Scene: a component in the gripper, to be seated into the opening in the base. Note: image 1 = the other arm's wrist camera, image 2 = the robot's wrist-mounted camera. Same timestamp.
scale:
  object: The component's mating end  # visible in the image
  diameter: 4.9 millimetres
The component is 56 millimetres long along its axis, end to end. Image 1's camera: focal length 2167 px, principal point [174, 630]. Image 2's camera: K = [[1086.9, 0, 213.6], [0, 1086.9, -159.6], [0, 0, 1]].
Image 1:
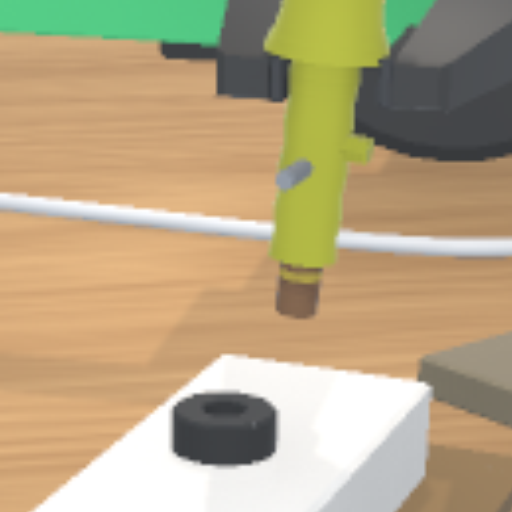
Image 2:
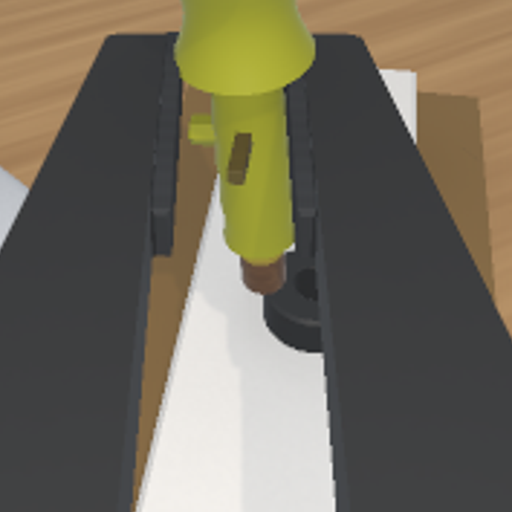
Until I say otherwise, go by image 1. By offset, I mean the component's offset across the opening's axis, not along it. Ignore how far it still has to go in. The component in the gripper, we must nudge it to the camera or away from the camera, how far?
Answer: To the camera, 7.1 mm.

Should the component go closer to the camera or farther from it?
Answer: Closer

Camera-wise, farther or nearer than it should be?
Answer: Farther

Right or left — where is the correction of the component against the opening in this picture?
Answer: Left

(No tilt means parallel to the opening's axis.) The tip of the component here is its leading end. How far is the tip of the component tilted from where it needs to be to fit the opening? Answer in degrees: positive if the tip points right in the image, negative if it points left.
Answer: -4°

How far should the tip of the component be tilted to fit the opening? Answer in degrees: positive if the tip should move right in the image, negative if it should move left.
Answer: +4°

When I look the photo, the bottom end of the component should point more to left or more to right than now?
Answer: right
